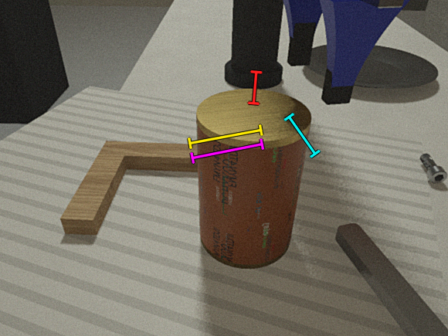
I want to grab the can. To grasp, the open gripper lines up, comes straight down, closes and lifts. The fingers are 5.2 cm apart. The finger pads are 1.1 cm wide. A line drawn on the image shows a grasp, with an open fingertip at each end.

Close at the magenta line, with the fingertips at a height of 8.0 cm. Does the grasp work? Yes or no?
No
